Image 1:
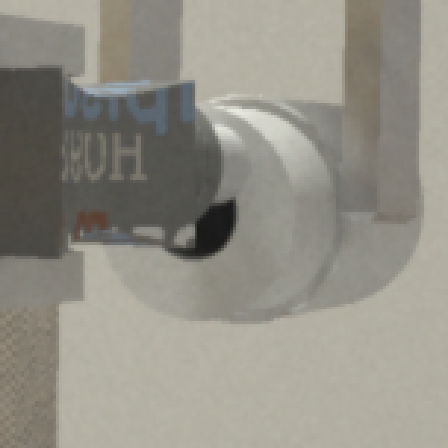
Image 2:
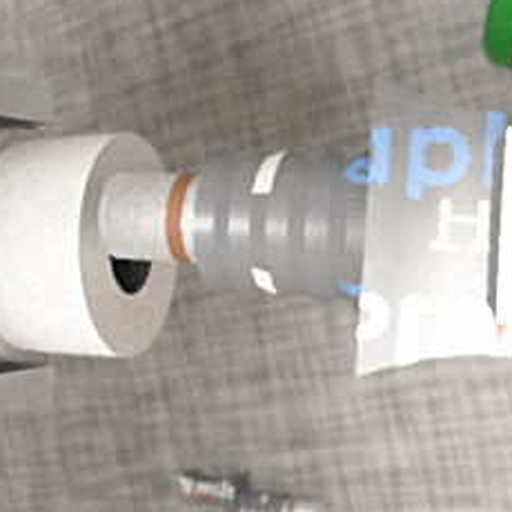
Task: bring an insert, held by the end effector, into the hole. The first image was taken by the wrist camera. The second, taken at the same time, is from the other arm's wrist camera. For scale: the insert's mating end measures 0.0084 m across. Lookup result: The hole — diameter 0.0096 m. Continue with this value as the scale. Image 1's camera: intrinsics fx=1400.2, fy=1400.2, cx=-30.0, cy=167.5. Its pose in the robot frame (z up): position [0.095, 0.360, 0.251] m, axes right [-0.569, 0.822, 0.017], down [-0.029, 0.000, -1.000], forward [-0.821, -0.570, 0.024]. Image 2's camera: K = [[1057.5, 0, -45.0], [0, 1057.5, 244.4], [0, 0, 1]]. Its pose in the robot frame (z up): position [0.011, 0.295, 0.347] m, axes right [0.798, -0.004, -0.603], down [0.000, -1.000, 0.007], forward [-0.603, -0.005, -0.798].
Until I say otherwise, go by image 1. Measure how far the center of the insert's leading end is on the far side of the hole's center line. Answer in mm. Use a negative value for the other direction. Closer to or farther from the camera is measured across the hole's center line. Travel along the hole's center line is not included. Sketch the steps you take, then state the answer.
Image 1: tip at (214, 164), hole at (191, 212)
Image 2: tip at (117, 214), hole at (131, 244)
Let g be the gap along the axis, d the offset away from image 1's camera, and s the offset downward in image 1
s ≈ -5.0 mm
In image 1 it looks -2.6 mm out along the axis: 0.44 g + 0.9 d + 0.03 s = -2.6
In image 2 it looks -1.4 mm out along the axis: 0.9 g + 0.02 d + 0.44 s = -1.4
Solving: g = 1.0 mm, d = -3.2 mm
=> -3.2

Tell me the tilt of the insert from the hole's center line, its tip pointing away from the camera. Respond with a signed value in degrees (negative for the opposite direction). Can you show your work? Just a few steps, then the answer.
If it were straight, the insert would be seen about 25° from end-on
It's seen about 28° from end-on
Its rear end leans 28 - 25 = 3° farther from the camera, so its tip points closer to the camera
=> -3

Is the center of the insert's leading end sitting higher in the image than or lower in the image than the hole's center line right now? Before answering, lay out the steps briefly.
Tip at (214, 164), hole at (191, 212)
Gap along the axis ≈ 0.9 mm
Pushed straight in, it lands at (217, 164)
Its miss has a component of 47.7 px up in the image
Scale that way ≈ 9.51 px/mm
Offset = 47.7 / 9.51 = 5.0 mm
=> Higher

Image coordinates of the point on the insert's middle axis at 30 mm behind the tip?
(47, 163)

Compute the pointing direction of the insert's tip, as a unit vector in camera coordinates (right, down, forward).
[0.62, 0.00, 0.79]

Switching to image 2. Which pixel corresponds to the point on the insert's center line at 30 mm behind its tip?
(449, 231)

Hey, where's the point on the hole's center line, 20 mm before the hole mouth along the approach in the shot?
(331, 244)

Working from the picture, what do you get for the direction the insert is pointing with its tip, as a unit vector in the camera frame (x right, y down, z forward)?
[-0.81, -0.06, 0.58]

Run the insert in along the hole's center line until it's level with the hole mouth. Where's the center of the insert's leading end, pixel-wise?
(108, 214)

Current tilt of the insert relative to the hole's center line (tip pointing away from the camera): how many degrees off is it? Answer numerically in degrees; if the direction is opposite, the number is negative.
0
